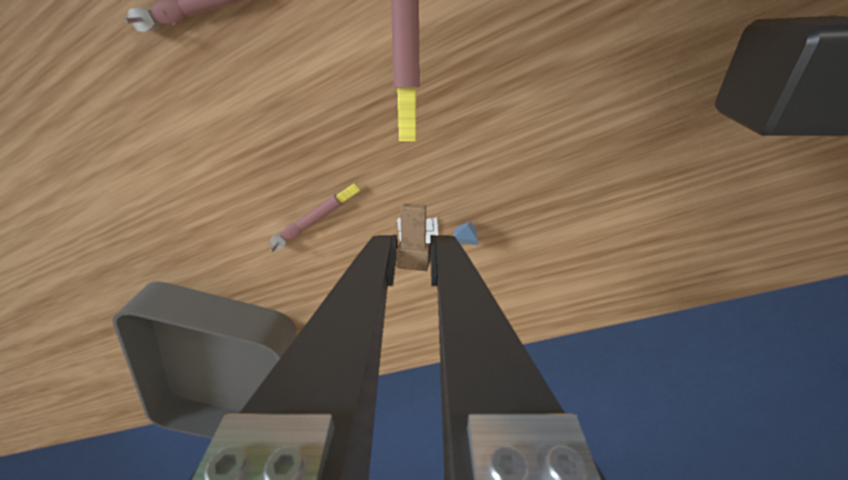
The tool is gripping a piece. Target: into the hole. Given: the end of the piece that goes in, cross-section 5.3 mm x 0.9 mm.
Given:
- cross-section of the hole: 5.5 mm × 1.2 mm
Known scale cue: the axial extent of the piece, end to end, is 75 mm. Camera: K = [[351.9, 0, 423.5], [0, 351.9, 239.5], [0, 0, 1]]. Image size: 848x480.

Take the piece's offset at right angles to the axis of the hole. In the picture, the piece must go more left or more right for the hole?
More right
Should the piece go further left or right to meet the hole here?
right
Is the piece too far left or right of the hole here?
left
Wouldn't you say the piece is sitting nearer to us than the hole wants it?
Yes
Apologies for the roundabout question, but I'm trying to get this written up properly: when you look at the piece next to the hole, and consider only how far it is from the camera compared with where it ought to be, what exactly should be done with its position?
Move it farther from the camera
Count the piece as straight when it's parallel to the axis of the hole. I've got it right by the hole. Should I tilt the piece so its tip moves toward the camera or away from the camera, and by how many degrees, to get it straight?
Tip away from the camera, 8.0°
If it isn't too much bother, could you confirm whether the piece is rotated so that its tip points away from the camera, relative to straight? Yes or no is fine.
No
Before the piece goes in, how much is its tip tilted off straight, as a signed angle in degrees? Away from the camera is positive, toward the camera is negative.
-8.0°
